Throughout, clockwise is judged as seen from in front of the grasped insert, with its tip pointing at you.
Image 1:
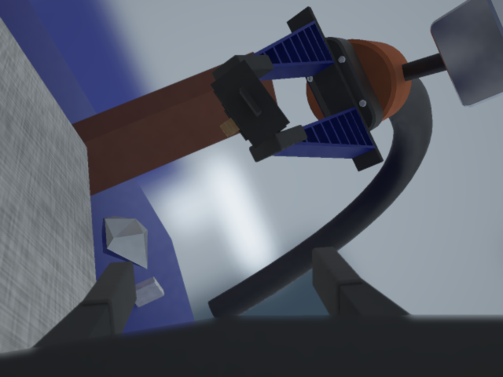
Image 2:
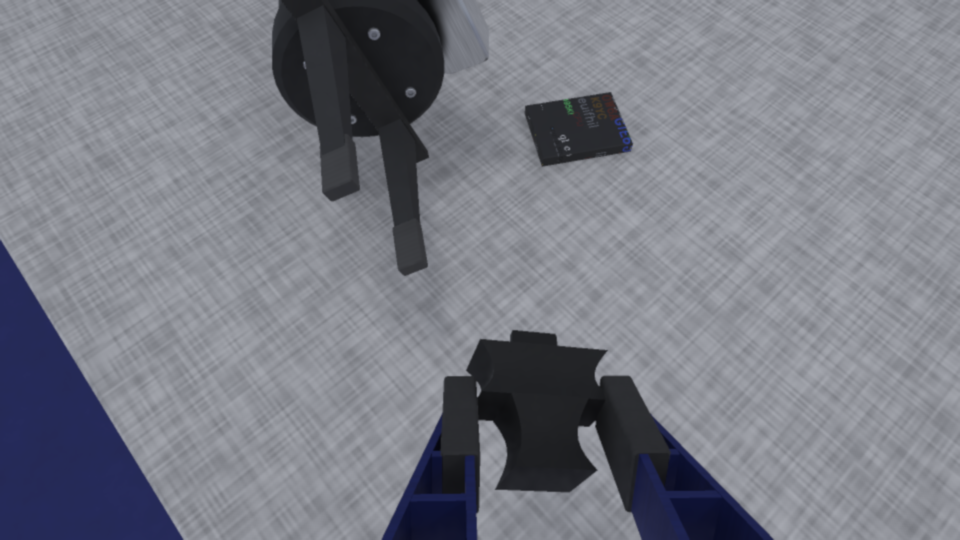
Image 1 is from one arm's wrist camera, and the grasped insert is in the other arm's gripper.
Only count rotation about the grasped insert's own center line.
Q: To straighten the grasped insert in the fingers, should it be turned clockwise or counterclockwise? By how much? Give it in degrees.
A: 10 degrees clockwise
